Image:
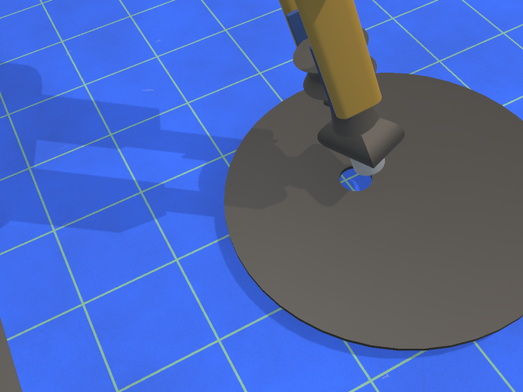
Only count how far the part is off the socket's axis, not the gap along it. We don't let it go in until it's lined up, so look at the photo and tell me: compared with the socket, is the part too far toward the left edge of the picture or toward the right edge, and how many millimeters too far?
Toward the right edge, 5.2 mm
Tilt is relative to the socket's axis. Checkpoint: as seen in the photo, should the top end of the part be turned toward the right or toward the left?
right
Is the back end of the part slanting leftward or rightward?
It slants leftward.
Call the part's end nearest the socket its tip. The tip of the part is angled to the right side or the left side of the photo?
It is angled to the right side.
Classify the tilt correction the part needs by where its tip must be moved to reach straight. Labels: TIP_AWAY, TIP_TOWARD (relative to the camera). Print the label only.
TIP_AWAY
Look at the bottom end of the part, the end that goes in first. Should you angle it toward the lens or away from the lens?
away
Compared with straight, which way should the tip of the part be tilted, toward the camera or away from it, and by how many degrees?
Away from the camera, 5°
